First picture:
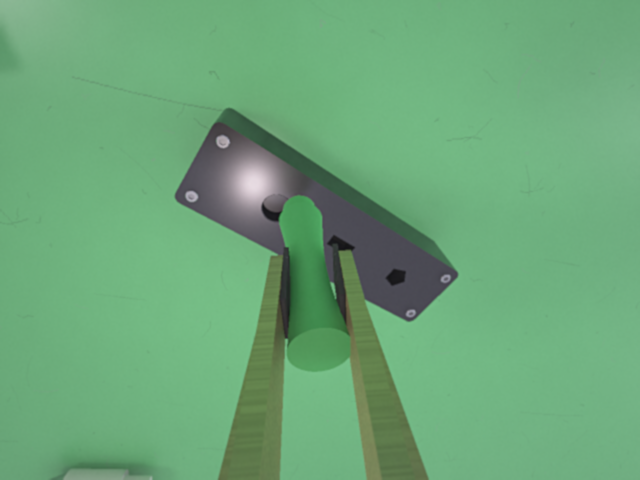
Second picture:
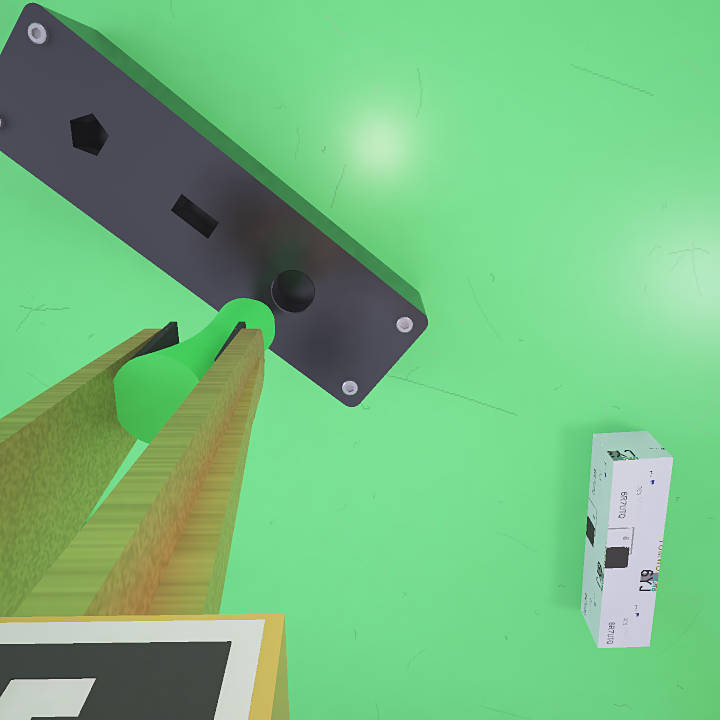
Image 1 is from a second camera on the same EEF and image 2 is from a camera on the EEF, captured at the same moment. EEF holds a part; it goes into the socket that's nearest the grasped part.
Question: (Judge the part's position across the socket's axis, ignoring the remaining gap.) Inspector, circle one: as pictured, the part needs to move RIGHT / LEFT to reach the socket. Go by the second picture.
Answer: Right

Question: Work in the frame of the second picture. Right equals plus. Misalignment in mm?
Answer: -8.5 mm

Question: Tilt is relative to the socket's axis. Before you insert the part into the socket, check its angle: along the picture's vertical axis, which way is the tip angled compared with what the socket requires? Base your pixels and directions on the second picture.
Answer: Down

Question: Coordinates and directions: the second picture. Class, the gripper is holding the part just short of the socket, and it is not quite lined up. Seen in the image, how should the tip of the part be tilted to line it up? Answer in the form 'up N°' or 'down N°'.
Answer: up 5°

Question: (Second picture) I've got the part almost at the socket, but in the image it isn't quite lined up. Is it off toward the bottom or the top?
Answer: bottom

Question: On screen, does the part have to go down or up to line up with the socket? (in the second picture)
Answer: Up

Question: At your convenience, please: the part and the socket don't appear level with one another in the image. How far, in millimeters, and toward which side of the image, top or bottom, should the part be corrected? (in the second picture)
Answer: Toward the top, 4.8 mm
